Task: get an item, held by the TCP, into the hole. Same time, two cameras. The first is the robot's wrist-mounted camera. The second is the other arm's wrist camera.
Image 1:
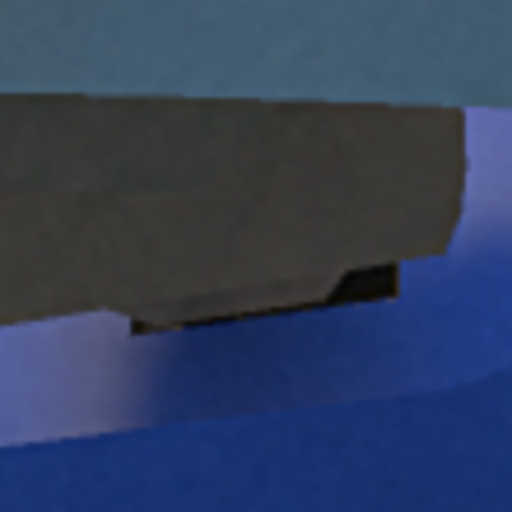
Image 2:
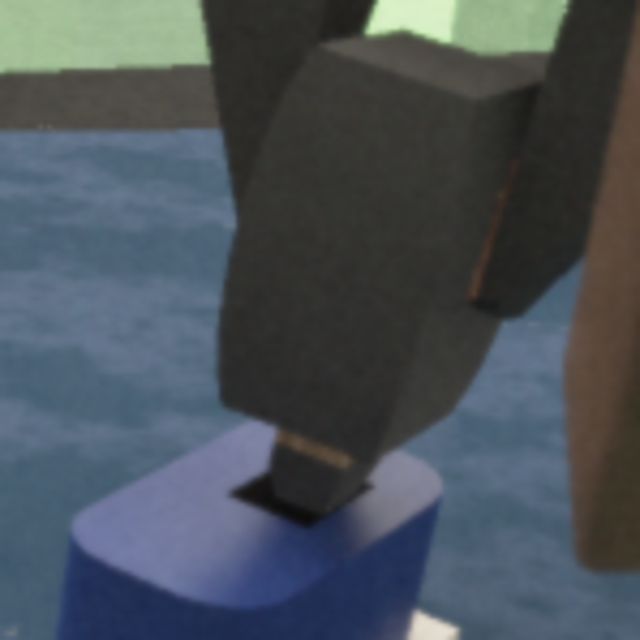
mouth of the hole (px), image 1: [267, 242]
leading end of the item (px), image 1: [239, 271]
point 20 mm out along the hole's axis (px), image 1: [150, 29]
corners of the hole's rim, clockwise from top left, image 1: [152, 196], [398, 156], [393, 293], [135, 330]
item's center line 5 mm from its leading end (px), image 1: [219, 223]
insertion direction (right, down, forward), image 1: [0.43, 0.48, 0.77]
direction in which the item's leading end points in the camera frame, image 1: [0.33, 0.46, 0.82]
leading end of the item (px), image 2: [315, 495]
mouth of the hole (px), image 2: [301, 490]
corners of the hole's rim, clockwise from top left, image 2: [229, 494], [297, 455], [372, 485], [306, 527]
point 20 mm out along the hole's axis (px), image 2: [332, 337]
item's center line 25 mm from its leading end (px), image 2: [371, 299]
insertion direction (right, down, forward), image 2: [-0.16, 0.85, 0.50]
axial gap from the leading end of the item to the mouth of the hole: 1 mm
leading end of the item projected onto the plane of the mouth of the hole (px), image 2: [314, 501]
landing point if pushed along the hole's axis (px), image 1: [243, 279]

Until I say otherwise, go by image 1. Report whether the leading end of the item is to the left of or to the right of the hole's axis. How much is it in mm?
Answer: 2 mm left

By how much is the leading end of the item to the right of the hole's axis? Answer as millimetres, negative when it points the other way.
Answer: -2

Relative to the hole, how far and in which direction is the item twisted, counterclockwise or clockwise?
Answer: It's twisted 5.7° counterclockwise.

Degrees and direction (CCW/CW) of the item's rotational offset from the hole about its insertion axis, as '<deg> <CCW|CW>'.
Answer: 5.7 CCW

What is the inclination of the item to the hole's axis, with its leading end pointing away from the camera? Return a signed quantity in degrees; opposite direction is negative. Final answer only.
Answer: 4.3

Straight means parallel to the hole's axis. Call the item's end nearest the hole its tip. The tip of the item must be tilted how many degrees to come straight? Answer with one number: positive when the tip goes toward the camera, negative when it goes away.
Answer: +4.3°

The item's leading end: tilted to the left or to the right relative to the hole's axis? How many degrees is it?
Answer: 4.6 degrees left

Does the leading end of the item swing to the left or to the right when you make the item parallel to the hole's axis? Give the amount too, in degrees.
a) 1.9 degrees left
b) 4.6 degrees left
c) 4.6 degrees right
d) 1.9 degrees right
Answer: c

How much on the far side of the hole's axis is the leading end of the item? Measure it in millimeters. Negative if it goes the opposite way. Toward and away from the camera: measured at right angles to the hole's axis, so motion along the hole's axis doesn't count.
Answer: -2

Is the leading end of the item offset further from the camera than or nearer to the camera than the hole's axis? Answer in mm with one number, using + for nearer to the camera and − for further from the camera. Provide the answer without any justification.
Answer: 2

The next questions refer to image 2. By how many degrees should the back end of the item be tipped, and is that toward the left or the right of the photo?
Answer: 4.2°, toward the left.
